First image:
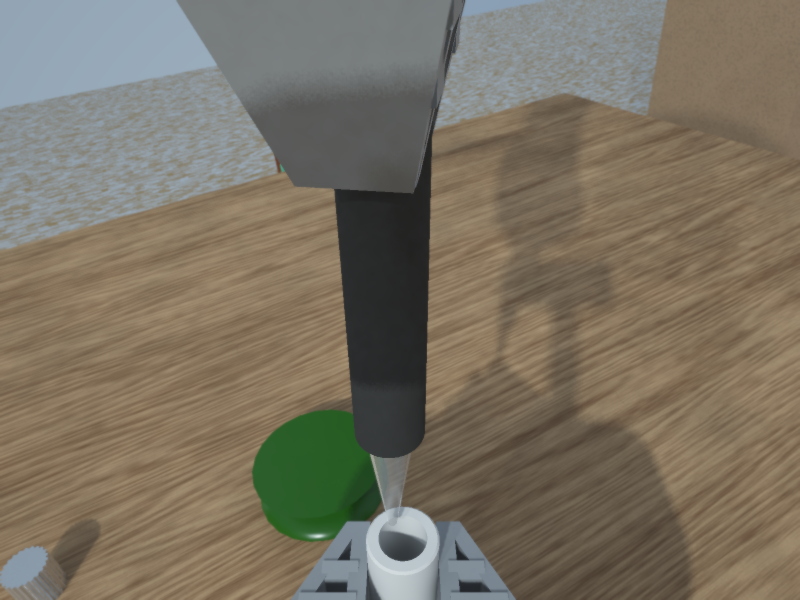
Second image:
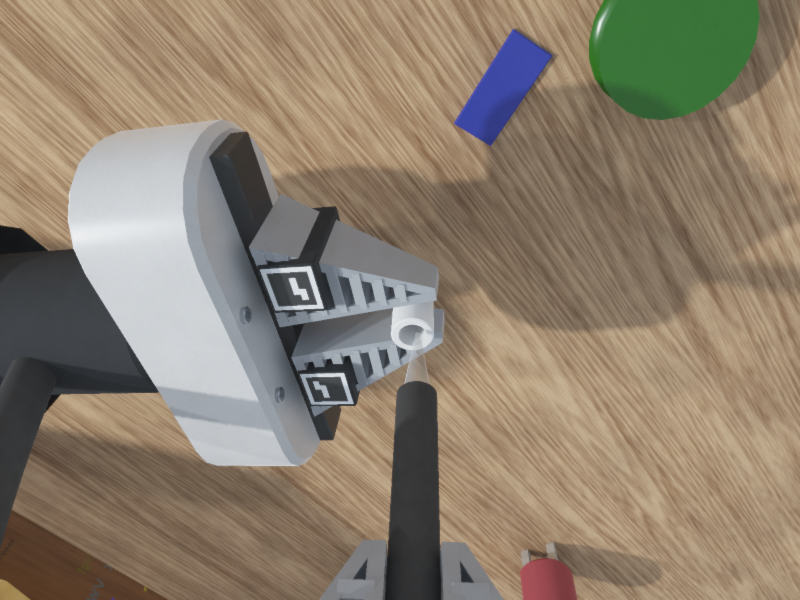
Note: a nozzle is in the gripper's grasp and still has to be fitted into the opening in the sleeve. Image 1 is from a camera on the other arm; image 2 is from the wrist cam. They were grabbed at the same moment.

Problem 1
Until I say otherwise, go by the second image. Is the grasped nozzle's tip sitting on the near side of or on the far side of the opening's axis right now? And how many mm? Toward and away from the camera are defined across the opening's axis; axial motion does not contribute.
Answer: near side, 2.1 mm
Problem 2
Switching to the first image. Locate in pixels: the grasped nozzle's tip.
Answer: [392, 522]
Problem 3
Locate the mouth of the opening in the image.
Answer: [402, 537]
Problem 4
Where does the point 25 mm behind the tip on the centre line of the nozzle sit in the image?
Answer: [389, 424]
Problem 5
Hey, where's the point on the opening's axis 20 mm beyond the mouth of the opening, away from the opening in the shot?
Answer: [402, 464]
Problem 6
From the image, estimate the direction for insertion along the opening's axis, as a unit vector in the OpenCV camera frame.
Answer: [0.01, 0.82, 0.57]
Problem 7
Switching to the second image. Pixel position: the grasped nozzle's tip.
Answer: [417, 334]
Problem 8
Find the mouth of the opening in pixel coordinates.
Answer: [412, 335]
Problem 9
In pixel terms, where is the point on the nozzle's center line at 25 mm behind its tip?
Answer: [416, 398]
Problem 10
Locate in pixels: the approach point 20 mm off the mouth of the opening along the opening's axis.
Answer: [411, 384]
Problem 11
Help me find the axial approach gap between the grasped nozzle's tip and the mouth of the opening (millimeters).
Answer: 1.8 mm
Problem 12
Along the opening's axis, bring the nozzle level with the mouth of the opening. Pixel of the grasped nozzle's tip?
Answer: [417, 330]
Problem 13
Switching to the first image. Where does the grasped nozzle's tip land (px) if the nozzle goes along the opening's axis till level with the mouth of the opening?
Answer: [392, 528]
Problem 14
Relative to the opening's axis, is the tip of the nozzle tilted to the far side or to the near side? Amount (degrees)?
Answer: far side, 0.1°
